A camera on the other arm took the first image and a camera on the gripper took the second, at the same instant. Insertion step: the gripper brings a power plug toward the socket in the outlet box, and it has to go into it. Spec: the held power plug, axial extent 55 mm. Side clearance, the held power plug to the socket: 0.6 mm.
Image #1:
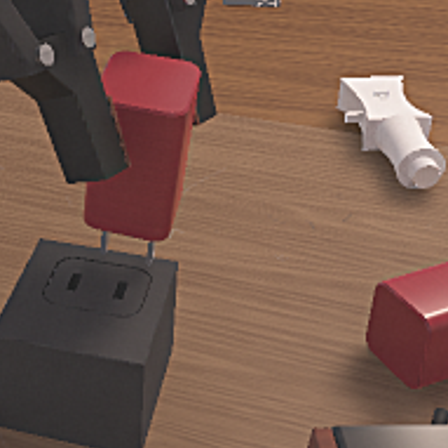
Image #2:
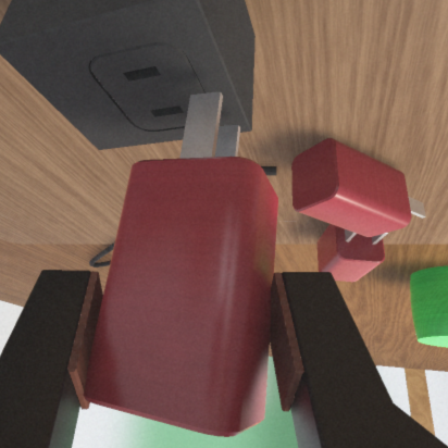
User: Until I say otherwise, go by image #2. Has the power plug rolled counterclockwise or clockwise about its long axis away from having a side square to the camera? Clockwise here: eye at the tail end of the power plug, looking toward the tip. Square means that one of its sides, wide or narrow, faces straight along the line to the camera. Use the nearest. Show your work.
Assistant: Across its tip, its midline runs from [203, 112] to [231, 109]
Square to the camera, that would run from [202, 109] to [231, 112]
So it's rolled about 23° counterclockwise
Final answer: Counterclockwise
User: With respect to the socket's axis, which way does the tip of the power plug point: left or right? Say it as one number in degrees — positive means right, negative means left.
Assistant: 2
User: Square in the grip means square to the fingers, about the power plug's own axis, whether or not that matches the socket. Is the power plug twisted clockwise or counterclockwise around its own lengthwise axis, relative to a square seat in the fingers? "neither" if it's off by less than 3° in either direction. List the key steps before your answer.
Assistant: Across its tip, its midline runs from [203, 112] to [231, 109]
Square in the fingers, that would run from [202, 109] to [231, 112]
So it's rolled about 23° counterclockwise
Final answer: Counterclockwise
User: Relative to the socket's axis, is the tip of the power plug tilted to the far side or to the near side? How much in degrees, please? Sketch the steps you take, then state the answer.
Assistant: If it were straight, the power plug would be seen about 53° from end-on
It's seen about 59° from end-on
Its tail end leans 59 - 53 = 6° to the far side, so its tip points to the near side
Final answer: 6° to the near side
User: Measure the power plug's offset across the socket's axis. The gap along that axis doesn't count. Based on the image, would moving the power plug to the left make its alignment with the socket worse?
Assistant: No
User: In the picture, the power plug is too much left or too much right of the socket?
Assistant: Too much right
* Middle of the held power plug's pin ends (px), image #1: [127, 252]
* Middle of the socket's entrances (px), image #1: [97, 285]
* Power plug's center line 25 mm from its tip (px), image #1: [136, 180]
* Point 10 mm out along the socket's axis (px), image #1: [97, 255]
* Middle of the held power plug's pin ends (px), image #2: [217, 110]
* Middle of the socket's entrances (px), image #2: [155, 93]
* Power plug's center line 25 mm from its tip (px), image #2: [201, 225]
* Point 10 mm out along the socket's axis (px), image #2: [148, 132]
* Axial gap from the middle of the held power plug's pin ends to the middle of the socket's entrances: 2.9 mm
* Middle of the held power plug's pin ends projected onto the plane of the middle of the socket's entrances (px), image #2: [218, 100]
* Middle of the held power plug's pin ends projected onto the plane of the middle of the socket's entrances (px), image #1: [127, 261]
